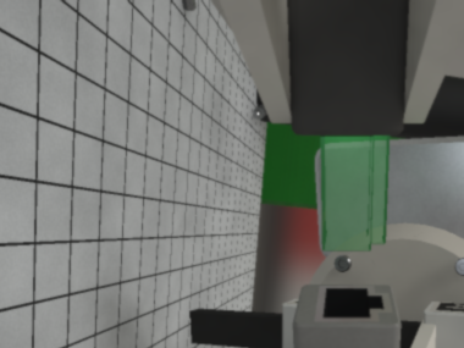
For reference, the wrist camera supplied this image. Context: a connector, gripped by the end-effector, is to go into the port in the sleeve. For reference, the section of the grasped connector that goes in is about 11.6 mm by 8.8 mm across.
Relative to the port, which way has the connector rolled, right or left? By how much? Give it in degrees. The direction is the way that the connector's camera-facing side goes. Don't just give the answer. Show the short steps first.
Across its tip, its midline runs from [316, 240] to [377, 240]
Matched to the port, that would run from [316, 240] to [377, 240]
So it's rolled about 0°
=> 0 deg
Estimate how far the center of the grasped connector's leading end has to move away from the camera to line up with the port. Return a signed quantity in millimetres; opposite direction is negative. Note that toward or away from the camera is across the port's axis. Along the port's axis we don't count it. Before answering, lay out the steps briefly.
Tip at [346, 240], port at [346, 302]
Gap along the axis ≈ 10.6 mm
Pushed straight in, it lands at [346, 306]
Its miss has a component of 4.5 px toward the camera
Scale that way ≈ 2.55 px/mm
Offset = 4.5 / 2.55 = 1.8 mm
=> 1.8
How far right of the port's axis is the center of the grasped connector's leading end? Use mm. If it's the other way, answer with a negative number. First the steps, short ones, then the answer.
Tip at [346, 240], port at [346, 302]
Gap along the axis ≈ 10.6 mm
Pushed straight in, it lands at [346, 306]
Its miss has a component of 0.4 px left
Scale that way ≈ 6.43 px/mm
Offset = 0.4 / 6.43 = 0.1 mm
=> -0.1
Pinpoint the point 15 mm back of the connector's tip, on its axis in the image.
[347, 131]
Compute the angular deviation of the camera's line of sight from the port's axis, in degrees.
67
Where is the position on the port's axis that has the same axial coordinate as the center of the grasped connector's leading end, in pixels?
[347, 237]
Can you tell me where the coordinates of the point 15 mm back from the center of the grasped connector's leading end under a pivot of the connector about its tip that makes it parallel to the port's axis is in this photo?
[347, 131]
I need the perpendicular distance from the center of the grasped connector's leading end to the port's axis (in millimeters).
1.8
